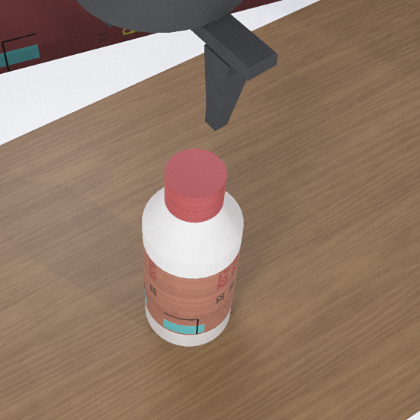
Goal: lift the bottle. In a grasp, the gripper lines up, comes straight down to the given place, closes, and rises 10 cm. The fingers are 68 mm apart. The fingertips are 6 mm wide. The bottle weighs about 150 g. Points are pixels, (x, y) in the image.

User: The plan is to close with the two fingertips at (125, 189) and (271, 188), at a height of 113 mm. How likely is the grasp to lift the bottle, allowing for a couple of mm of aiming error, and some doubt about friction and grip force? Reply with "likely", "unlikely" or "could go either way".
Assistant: likely
